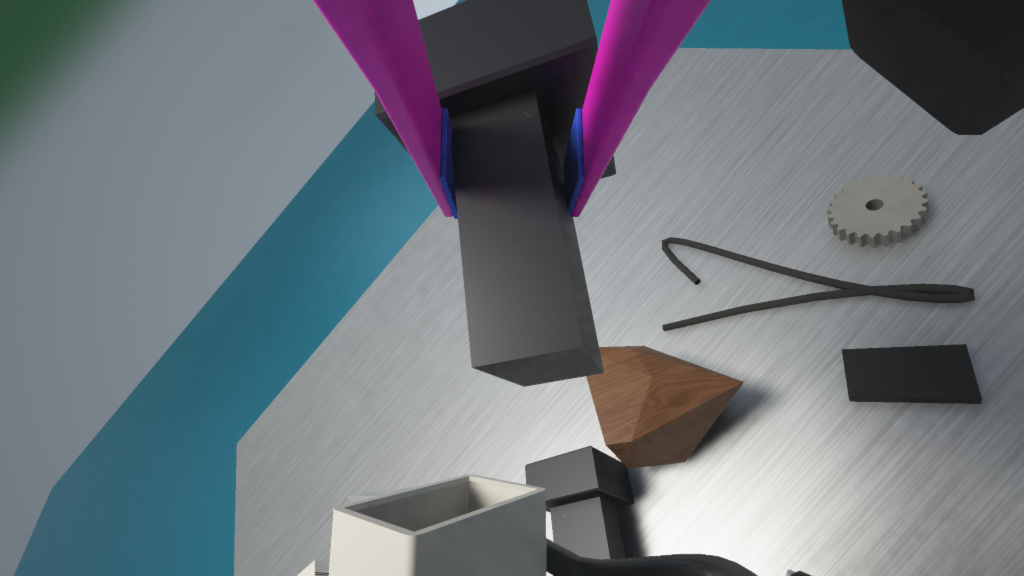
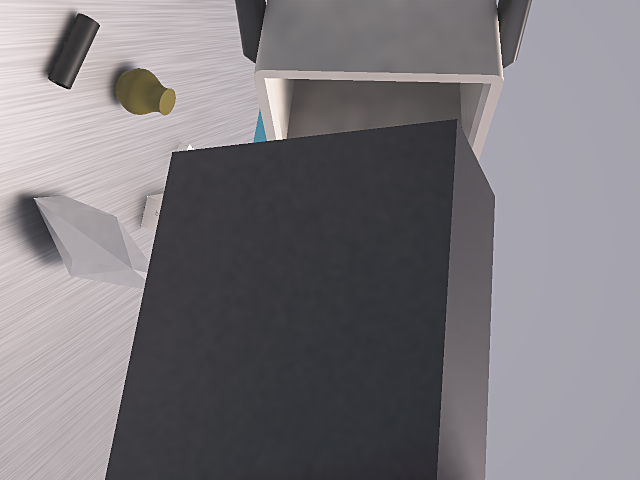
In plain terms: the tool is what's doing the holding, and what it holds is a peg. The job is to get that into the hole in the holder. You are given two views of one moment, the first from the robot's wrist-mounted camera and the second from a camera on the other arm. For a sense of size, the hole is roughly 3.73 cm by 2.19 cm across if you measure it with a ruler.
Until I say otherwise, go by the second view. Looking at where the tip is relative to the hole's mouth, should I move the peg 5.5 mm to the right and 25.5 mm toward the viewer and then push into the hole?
No. That move goes the wrong way. Tilt the peg's back end 2 degrees to the right and 12 degrees toward the viewer, pivoting on its tip. Twist it 22 degrees clockwise, as seen from its back end. Shift the peg 5.5 mm to the right and 25.5 mm away from the viewer. Then push it straight in.
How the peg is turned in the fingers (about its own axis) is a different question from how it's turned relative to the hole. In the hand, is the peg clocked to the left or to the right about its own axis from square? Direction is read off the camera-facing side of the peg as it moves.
Right
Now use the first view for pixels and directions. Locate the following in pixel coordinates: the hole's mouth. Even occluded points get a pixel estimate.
[447, 497]
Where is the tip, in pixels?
[547, 370]
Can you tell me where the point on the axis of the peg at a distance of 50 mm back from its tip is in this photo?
[518, 180]
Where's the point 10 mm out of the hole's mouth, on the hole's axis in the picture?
[449, 452]
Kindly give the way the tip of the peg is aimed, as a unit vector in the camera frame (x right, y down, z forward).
[0.12, 0.93, -0.35]
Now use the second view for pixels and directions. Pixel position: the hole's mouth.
[374, 125]
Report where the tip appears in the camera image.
[335, 174]
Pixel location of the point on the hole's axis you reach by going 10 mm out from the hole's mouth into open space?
[372, 168]
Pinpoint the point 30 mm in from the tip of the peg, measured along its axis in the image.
[306, 414]
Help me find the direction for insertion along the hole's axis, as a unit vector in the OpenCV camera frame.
[0.08, -0.88, 0.46]
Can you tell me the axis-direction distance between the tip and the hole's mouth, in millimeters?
29.2 mm
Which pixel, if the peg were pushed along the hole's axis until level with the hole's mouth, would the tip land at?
[348, 16]
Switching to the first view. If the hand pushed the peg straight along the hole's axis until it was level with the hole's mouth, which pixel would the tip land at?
[549, 513]
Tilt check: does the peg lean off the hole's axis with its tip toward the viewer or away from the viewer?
Toward
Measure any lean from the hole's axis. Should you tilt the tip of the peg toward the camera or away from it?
away
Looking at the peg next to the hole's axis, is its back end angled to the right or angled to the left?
Left
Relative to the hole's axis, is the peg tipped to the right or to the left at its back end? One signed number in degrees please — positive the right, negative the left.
-7
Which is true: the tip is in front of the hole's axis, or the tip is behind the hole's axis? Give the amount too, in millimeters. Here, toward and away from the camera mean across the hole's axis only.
In front, 13.1 mm
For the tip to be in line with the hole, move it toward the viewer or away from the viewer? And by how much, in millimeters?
Away, 13.1 mm
